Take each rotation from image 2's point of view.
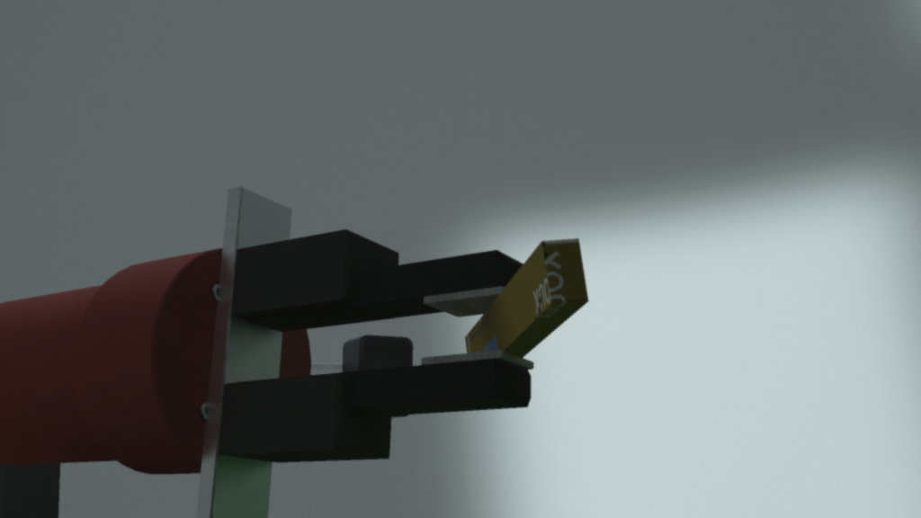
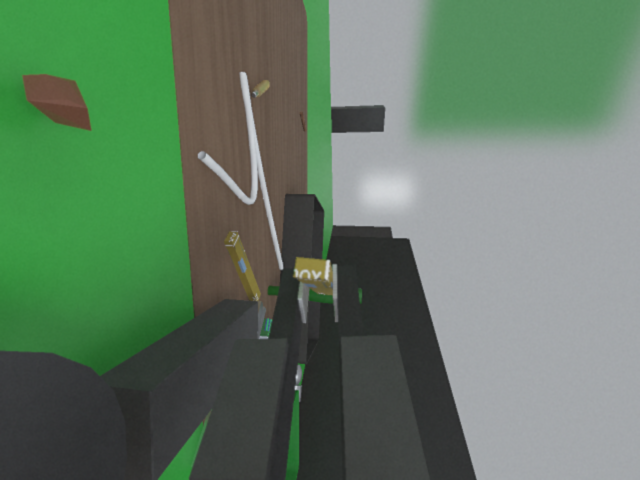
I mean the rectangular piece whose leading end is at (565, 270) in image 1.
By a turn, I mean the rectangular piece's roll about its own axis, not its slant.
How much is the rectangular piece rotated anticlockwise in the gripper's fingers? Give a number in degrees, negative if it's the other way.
-8
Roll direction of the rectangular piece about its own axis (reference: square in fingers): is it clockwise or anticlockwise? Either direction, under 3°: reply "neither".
clockwise
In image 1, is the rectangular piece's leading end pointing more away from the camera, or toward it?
toward
